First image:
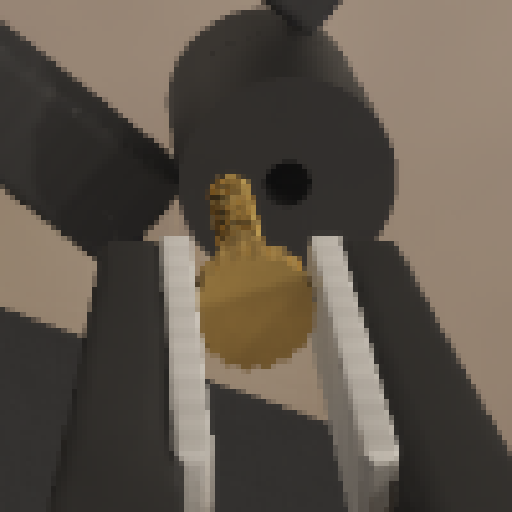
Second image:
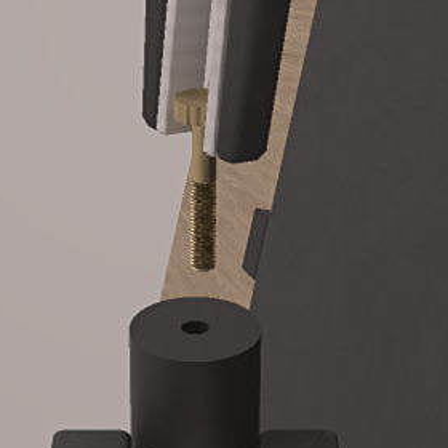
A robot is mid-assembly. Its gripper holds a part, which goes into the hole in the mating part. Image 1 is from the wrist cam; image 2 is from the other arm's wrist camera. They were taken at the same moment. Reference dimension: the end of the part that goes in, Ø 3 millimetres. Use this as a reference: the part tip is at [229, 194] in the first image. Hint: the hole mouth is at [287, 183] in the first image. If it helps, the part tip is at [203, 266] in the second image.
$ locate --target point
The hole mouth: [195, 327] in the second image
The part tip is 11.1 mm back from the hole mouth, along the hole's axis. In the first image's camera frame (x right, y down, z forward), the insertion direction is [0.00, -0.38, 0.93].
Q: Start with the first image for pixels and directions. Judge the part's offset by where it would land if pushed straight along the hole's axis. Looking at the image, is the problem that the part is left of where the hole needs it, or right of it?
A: It's left of it.
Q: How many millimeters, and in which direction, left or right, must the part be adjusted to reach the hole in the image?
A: 4.2 mm, right
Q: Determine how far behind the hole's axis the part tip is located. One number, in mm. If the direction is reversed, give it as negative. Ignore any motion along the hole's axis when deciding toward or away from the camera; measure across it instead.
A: -4.2
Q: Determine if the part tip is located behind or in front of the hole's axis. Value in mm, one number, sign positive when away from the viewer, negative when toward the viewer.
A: -4.2
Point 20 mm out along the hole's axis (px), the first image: [319, 280]
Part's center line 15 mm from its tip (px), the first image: [246, 274]
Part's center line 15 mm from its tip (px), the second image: [204, 146]
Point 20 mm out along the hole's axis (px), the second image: [195, 177]
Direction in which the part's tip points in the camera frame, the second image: [-0.01, 0.97, 0.24]
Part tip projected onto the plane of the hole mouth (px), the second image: [203, 351]
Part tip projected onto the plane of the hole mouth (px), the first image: [219, 147]
